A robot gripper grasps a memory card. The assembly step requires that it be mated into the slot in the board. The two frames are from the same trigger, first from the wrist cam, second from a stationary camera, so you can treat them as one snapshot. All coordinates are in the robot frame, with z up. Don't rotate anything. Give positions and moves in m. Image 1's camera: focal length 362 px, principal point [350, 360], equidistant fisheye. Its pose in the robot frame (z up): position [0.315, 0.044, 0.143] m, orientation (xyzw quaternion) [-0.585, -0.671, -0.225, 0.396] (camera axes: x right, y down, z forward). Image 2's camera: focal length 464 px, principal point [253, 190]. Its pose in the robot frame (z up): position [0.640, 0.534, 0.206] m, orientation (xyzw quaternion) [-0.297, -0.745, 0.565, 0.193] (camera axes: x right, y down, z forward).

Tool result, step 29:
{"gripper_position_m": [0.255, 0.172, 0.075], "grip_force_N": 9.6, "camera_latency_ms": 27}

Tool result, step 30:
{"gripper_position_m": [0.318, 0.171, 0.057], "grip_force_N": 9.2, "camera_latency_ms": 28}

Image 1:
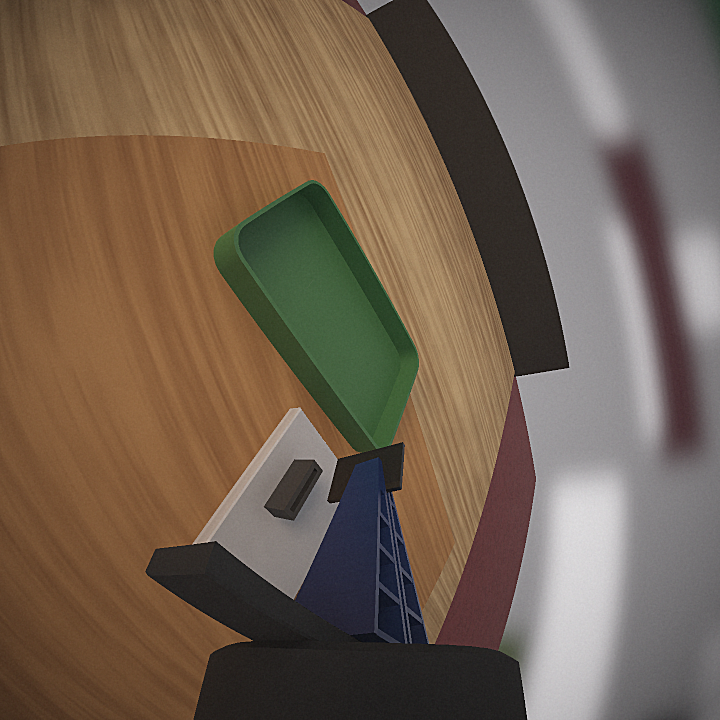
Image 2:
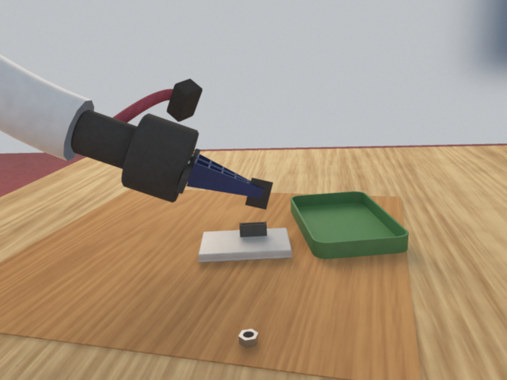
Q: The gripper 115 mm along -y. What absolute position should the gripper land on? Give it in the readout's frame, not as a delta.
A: [0.318, 0.056, 0.057]
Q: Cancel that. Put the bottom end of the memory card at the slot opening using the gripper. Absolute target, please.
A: [0.323, 0.171, 0.039]
